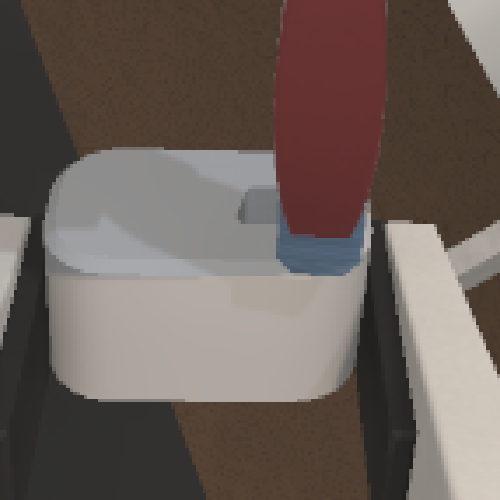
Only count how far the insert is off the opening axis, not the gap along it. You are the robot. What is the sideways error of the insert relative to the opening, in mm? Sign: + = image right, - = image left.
+4.2 mm
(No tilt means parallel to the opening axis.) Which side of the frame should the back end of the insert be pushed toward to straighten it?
Right
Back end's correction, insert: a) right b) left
a
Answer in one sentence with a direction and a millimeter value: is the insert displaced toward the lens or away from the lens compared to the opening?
It is displaced 9.6 mm toward the lens.
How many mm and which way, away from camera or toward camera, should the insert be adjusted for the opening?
9.6 mm away from the camera.
